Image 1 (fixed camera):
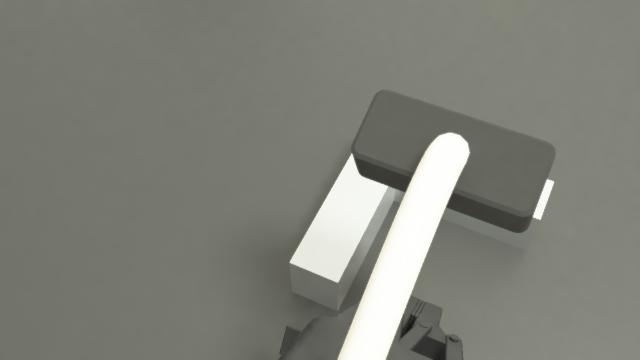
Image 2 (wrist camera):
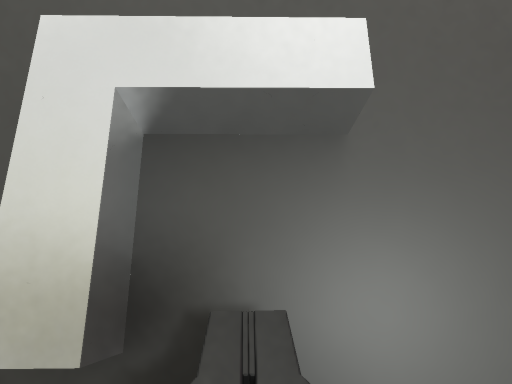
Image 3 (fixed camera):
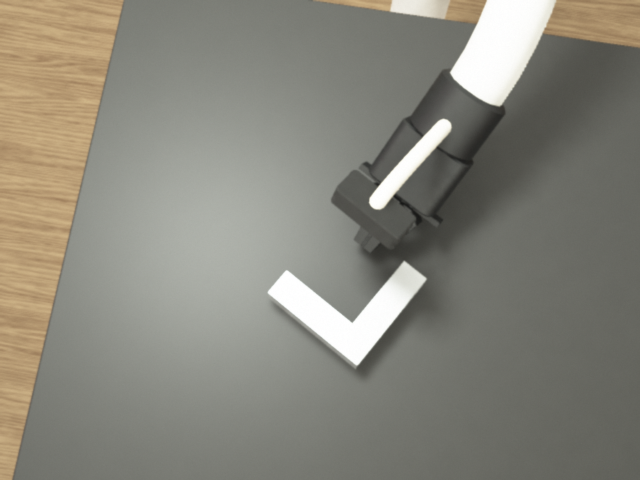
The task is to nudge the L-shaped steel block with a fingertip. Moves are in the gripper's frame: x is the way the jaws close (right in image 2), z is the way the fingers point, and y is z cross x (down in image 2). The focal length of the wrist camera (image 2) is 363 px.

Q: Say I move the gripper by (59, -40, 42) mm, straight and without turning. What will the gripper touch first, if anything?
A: Nothing

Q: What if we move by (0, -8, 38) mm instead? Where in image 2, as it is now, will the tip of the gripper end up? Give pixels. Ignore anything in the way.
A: (247, 224)
